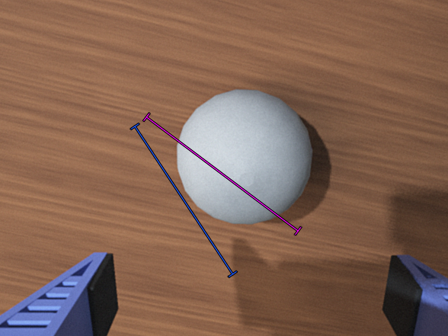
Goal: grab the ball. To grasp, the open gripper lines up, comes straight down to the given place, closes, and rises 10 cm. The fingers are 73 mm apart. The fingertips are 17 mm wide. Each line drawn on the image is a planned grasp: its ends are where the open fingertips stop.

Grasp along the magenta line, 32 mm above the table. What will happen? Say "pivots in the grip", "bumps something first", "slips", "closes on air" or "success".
success
